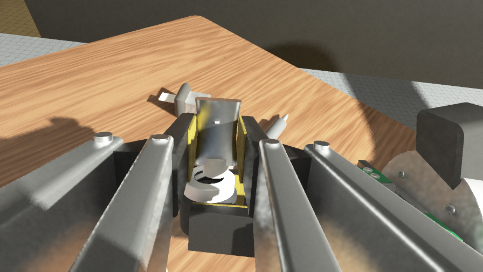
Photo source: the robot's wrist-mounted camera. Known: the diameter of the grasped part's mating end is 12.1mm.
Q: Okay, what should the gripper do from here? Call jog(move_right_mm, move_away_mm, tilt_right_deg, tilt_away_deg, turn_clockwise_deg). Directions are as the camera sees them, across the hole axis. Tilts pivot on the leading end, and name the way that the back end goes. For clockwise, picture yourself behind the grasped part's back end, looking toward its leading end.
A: jog(-2.9, 2.6, 0, 0, 0)
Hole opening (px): (209, 176)
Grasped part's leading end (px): (215, 172)
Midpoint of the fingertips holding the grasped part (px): (217, 136)
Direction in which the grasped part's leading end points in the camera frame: [-0.07, 0.95, 0.31]
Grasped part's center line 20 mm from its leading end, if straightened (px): (217, 132)
